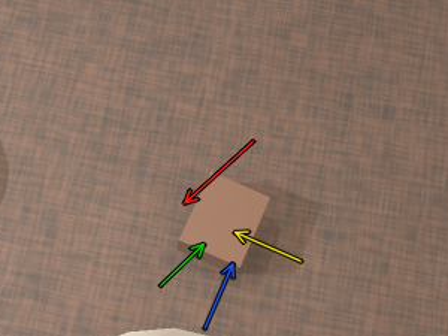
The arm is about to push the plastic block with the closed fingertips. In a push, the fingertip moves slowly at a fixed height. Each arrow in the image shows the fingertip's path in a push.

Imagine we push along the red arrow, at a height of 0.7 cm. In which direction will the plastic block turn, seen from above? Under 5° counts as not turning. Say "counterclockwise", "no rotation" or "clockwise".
counterclockwise
